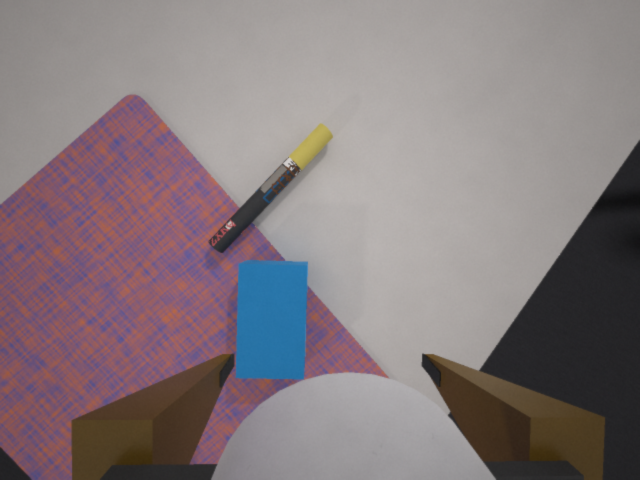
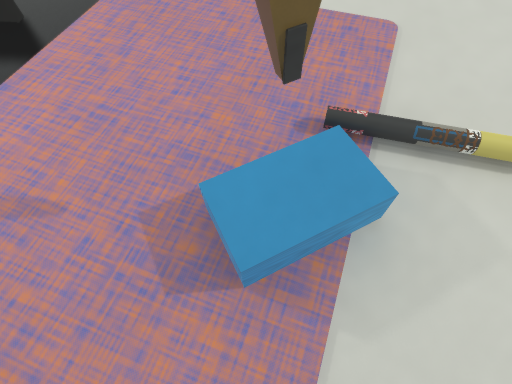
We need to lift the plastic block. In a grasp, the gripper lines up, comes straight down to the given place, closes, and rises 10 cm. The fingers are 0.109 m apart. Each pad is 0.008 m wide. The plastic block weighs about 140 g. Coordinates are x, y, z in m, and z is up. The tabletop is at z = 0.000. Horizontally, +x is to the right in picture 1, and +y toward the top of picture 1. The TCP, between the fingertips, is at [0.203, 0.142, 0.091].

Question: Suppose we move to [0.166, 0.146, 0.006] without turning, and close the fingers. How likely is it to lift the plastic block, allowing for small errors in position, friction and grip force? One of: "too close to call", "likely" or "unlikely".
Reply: likely

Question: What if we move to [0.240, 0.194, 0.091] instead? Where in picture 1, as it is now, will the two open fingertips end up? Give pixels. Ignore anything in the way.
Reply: [299, 268] and [485, 270]

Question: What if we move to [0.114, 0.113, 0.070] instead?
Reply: [107, 389] and [275, 389]

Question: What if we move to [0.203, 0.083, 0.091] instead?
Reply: [236, 458] and [421, 457]

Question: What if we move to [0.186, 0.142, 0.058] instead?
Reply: [223, 337] and [379, 338]

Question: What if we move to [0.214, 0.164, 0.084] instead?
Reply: [256, 317] and [435, 317]

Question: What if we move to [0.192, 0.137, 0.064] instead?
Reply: [230, 348] and [390, 348]

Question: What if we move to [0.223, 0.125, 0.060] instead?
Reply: [276, 362] and [431, 362]
